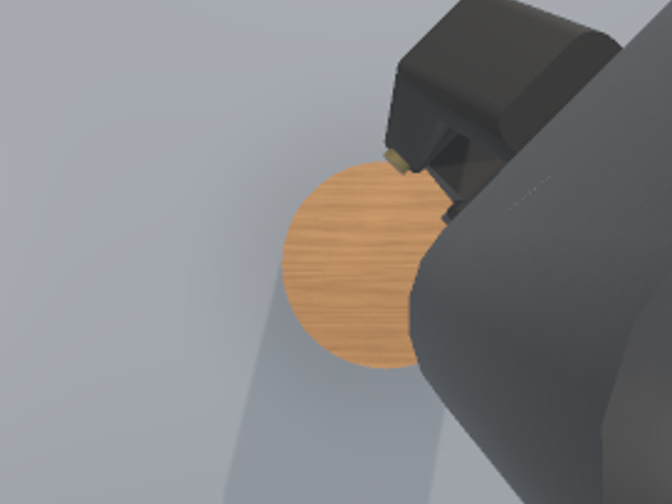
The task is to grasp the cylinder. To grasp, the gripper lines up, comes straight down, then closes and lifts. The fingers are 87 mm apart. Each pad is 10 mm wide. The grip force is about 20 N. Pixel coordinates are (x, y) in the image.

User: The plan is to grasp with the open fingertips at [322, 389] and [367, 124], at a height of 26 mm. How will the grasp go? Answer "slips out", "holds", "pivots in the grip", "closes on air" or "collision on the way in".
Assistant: holds
